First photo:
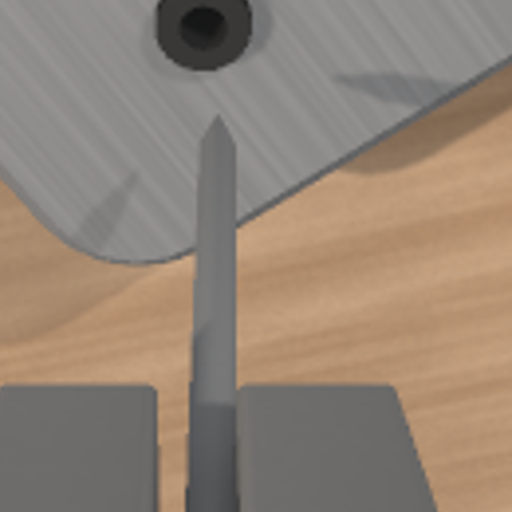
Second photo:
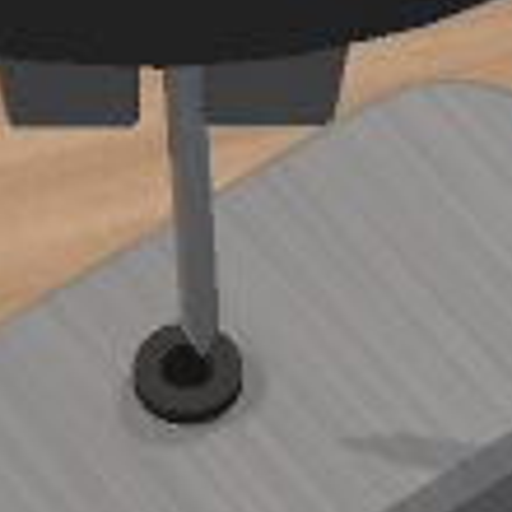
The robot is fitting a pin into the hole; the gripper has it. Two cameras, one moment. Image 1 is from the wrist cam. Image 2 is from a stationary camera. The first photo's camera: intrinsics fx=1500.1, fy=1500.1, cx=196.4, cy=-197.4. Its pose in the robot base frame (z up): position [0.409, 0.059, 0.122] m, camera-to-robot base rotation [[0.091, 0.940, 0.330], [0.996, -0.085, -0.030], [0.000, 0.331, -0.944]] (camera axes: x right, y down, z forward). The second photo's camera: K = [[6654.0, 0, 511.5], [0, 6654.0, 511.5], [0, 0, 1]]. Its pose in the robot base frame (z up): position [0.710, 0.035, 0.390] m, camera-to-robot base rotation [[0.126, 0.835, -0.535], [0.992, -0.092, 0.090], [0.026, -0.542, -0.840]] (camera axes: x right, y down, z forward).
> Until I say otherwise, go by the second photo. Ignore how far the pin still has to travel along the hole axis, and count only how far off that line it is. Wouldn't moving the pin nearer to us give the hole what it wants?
No
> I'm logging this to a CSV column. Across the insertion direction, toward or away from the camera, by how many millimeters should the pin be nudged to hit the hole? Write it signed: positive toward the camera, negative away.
-3.5
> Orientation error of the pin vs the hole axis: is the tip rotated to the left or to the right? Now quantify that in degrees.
1.3 deg right
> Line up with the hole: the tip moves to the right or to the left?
Left
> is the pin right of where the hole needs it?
yes
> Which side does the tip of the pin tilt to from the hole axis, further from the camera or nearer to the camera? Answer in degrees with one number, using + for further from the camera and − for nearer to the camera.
1.2
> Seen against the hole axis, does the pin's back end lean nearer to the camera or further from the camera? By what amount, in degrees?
1.2 deg nearer
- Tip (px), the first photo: (218, 117)
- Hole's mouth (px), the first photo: (203, 28)
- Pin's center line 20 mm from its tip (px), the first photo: (214, 304)
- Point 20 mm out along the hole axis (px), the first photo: (204, 181)
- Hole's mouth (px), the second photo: (187, 366)
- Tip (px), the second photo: (202, 353)
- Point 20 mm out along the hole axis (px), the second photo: (182, 191)
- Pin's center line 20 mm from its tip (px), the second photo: (190, 180)
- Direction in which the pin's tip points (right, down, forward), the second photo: [0.00, 0.52, 0.85]
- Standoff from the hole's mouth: 6.7 mm
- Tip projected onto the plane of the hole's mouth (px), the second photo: (203, 410)
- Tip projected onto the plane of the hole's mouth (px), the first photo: (216, 70)
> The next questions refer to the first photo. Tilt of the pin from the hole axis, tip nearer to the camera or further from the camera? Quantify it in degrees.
1.2 deg nearer
